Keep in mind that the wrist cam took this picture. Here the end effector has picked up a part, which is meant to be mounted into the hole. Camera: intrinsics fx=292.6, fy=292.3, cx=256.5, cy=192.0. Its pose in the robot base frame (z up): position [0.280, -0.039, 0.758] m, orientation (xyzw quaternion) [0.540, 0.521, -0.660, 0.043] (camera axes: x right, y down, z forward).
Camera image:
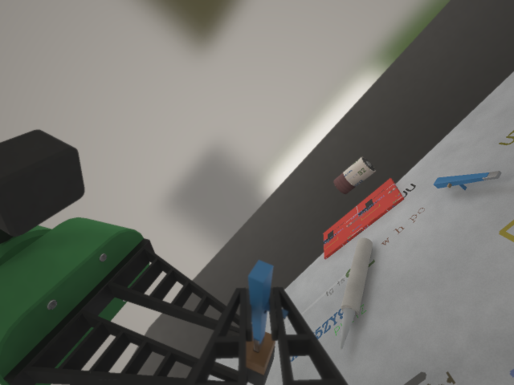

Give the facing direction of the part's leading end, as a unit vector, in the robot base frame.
[0.10, -0.81, -0.58]
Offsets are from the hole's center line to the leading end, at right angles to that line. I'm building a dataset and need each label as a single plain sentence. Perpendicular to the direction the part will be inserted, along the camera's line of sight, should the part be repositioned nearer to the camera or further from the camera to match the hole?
It should be repositioned further from the camera.
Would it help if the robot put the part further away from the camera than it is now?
Yes
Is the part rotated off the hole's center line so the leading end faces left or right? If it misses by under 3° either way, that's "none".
none
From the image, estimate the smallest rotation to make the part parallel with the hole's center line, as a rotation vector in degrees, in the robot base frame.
[0, 0, 0]
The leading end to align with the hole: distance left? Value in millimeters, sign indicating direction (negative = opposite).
0.4
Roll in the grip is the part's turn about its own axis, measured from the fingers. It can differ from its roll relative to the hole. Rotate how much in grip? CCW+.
+29°
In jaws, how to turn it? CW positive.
-29°
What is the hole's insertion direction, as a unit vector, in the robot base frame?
[0.10, -0.81, -0.58]
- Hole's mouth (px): [258, 345]
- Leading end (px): [258, 345]
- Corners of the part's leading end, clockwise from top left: [259, 338], [264, 341], [258, 352], [253, 350]
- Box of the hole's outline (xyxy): [252, 337, 263, 353]
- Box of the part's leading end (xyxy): [253, 338, 264, 352]
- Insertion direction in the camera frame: [-0.01, 0.80, 0.59]
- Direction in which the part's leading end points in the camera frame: [-0.01, 0.80, 0.59]
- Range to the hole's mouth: 14.2 cm
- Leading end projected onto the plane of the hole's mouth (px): [258, 348]
